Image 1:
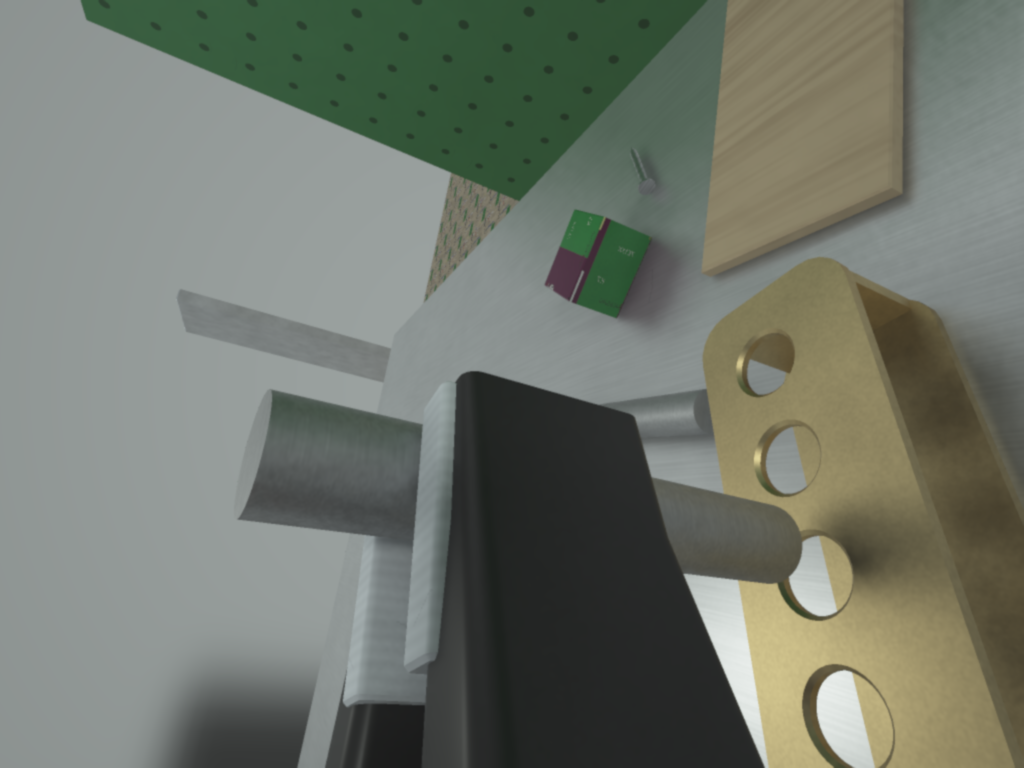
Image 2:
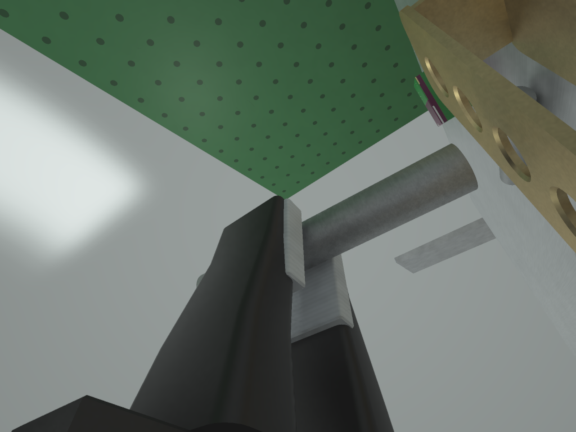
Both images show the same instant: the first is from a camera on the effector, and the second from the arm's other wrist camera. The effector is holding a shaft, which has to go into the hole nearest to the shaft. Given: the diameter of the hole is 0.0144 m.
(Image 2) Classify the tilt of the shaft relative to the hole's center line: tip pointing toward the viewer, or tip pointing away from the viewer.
away
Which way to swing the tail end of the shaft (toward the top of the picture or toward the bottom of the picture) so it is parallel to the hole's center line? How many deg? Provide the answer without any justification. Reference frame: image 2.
1° down
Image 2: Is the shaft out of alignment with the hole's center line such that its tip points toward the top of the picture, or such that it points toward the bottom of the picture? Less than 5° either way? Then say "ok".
ok
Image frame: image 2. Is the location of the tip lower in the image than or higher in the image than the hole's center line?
higher
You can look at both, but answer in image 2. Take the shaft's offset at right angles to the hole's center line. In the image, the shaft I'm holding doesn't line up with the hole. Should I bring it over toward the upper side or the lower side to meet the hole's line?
lower
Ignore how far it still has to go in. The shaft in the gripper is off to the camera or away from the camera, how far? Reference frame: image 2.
Away from the camera, 3.4 mm.
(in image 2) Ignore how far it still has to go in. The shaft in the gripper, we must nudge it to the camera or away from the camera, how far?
To the camera, 3.4 mm.
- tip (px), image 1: (765, 543)
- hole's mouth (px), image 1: (812, 573)
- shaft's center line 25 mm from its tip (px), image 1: (669, 526)
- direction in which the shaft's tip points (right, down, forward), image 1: [0.84, 0.24, 0.49]
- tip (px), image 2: (463, 166)
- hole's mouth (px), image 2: (510, 154)
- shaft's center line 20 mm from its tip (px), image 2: (393, 201)
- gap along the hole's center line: 10.0 mm
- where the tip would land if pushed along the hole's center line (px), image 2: (501, 145)
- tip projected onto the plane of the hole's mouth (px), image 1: (803, 550)
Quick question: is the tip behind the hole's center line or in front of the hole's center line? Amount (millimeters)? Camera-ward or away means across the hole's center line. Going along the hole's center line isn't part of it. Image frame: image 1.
2.1 mm behind
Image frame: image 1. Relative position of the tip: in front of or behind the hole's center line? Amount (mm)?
2.1 mm behind
